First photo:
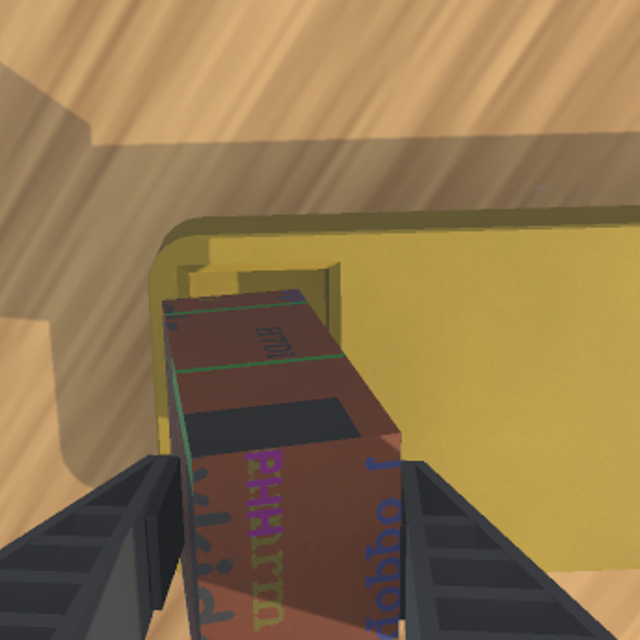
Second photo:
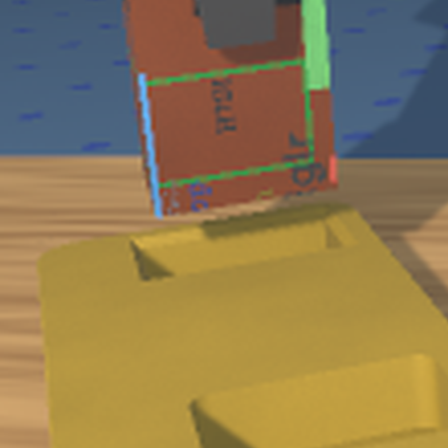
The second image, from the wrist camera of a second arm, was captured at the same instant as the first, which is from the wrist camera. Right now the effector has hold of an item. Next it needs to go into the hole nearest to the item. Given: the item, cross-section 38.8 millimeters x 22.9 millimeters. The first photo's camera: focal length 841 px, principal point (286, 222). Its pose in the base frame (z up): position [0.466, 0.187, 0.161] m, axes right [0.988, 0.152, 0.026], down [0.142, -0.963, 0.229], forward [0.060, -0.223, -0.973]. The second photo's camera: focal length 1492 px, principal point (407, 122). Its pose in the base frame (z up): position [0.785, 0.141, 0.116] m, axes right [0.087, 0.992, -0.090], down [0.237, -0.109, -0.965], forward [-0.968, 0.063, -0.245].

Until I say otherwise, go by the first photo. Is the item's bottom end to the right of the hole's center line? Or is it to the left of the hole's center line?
Left

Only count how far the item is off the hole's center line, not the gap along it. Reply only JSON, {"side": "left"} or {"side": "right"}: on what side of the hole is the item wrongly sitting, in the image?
{"side": "left"}

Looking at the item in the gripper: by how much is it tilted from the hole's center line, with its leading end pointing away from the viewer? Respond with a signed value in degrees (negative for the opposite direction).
+1

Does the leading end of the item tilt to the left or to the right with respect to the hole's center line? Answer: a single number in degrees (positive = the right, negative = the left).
-10

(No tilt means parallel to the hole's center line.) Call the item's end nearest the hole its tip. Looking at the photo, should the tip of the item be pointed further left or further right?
It should be pointed further right.

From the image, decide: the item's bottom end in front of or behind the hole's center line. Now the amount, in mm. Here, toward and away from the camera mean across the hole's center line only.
1.4 mm in front
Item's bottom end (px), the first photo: (235, 402)
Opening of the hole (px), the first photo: (262, 381)
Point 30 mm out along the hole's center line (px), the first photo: (261, 462)
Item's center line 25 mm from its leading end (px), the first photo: (259, 476)
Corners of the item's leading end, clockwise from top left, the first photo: (161, 300), (298, 288), (302, 495), (174, 512)
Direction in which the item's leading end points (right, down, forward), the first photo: [-0.20, -0.22, 0.95]
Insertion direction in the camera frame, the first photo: [-0.03, -0.23, 0.97]
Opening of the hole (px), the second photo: (241, 241)
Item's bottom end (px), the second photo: (238, 180)
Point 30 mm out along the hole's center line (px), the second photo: (224, 107)
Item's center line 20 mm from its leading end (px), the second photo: (230, 95)
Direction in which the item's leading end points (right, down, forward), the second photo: [0.04, 0.91, 0.41]
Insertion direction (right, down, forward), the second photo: [0.09, 0.97, 0.24]
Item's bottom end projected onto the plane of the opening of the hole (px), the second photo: (245, 234)
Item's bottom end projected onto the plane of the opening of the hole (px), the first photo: (237, 373)

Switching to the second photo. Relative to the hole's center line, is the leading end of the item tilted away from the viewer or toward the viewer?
Away

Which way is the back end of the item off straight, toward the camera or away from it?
Toward the camera, by 10°.
